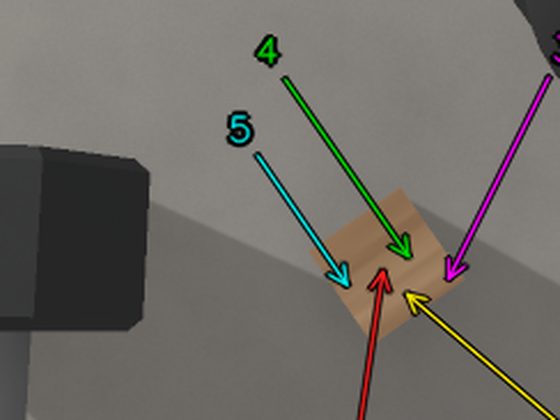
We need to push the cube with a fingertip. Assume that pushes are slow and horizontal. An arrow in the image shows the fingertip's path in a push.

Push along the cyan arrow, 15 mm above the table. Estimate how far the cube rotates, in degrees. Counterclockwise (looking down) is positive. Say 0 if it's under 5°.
36
